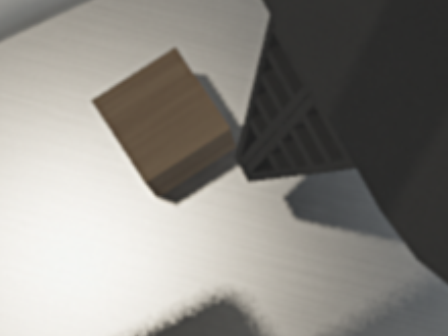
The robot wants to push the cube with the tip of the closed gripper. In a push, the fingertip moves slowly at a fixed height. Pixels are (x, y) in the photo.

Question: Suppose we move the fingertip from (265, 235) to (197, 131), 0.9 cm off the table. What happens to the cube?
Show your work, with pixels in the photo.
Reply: In the photo, it goes mostly up.
The center of mass is at (165, 124).
The push's line passes right of the center of mass.
Pushing up, right of the center of mass, turns it counterclockwise.
Answer: It slides, and turns counterclockwise by about 20° (seen from above).
